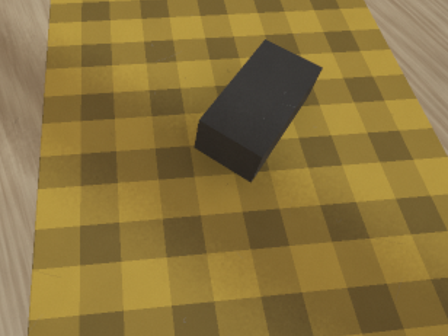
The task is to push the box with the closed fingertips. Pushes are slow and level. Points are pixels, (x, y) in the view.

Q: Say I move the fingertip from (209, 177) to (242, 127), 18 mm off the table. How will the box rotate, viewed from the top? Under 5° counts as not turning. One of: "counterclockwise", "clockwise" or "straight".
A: straight
